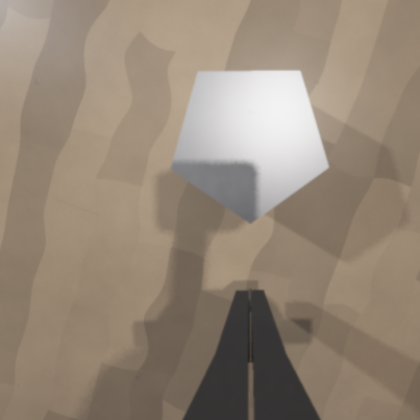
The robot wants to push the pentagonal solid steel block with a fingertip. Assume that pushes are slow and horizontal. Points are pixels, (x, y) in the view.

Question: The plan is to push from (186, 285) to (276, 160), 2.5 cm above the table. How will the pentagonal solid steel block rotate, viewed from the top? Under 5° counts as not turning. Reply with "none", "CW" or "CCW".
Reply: CCW
